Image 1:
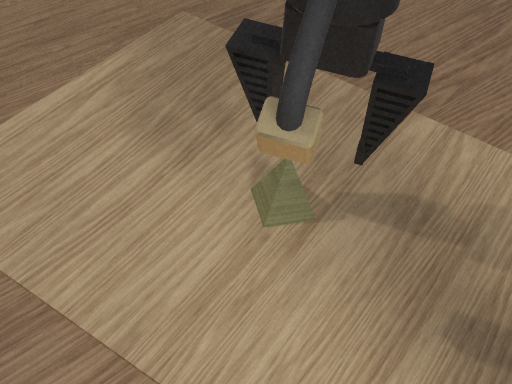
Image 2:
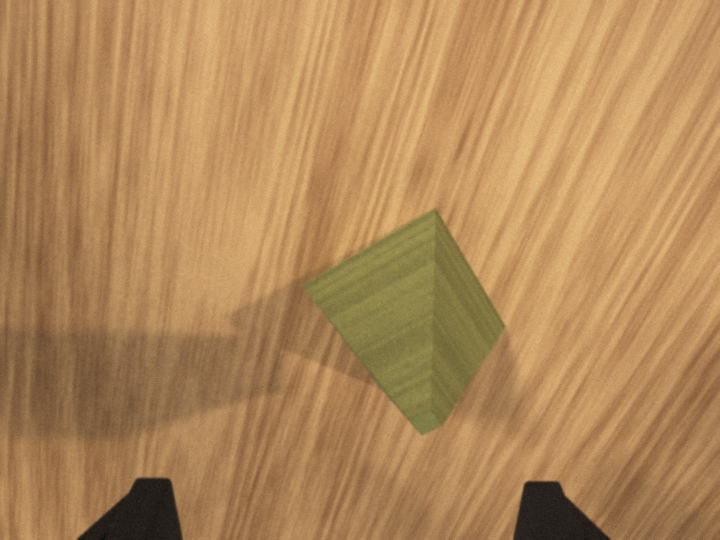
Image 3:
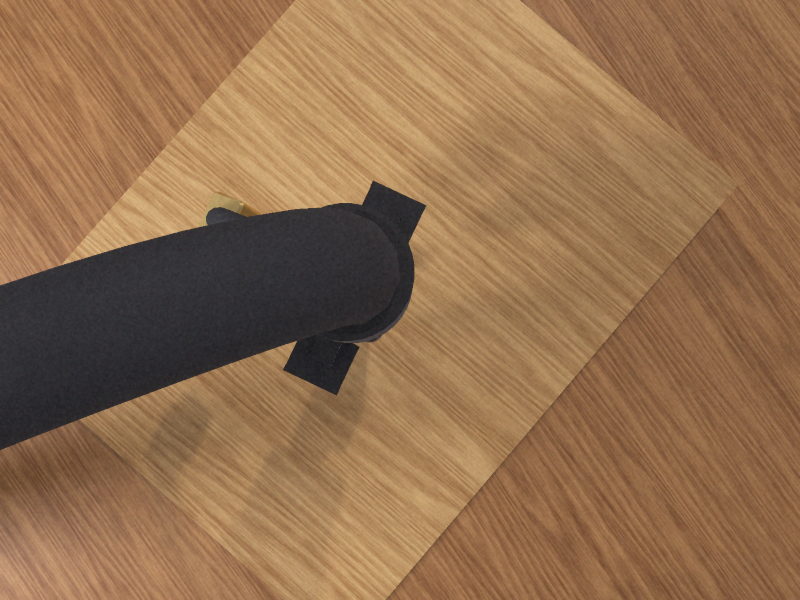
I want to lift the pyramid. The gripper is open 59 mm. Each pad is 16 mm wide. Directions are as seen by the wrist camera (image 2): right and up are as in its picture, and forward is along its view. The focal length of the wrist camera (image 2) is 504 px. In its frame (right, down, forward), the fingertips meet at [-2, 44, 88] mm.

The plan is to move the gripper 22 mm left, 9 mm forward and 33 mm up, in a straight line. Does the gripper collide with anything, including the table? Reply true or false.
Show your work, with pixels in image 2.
Path of the gripper's tip: [347, 517] to [237, 323]
Height above the table: 55 mm to 32 mm
After 22 mm, a finger hits the pyramid at [444, 421].
Answer: true

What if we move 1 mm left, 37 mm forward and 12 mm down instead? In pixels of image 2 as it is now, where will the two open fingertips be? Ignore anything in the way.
[230, 492] and [467, 494]

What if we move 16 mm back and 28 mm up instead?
[140, 377] and [549, 381]

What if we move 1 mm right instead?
[185, 516] and [520, 519]

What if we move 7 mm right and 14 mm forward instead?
[237, 483] and [527, 485]
